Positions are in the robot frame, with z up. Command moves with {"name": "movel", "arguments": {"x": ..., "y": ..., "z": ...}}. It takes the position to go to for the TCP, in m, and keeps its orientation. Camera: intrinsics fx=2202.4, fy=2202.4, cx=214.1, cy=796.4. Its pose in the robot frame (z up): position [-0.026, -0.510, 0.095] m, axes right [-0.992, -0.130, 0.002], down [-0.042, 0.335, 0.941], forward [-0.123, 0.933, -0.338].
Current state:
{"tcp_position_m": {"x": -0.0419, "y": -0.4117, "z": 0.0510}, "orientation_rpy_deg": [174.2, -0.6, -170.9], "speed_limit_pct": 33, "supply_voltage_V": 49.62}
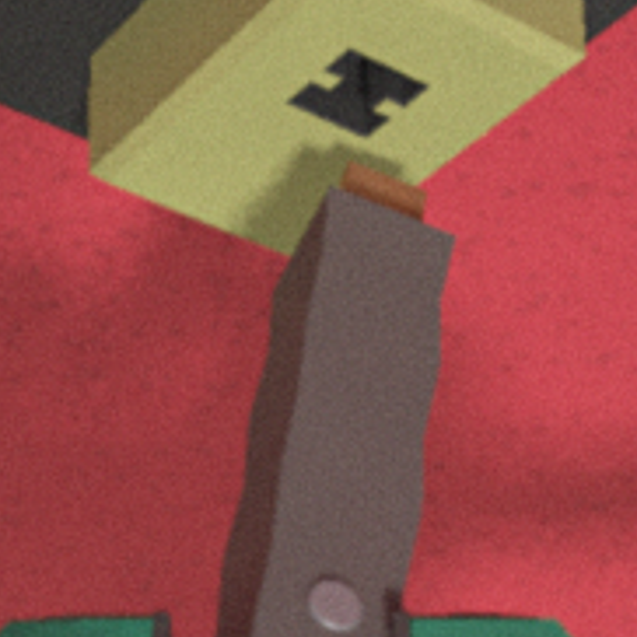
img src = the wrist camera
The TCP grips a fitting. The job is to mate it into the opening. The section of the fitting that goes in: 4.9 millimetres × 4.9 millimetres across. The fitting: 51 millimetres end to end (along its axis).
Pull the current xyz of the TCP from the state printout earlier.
{"x": -0.0419, "y": -0.4117, "z": 0.0510}
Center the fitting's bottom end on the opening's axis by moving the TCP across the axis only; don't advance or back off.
{"name": "movel", "arguments": {"x": -0.0404, "y": -0.4157, "z": 0.0510}}
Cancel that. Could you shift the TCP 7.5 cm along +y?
{"name": "movel", "arguments": {"x": -0.0419, "y": -0.3367, "z": 0.0510}}
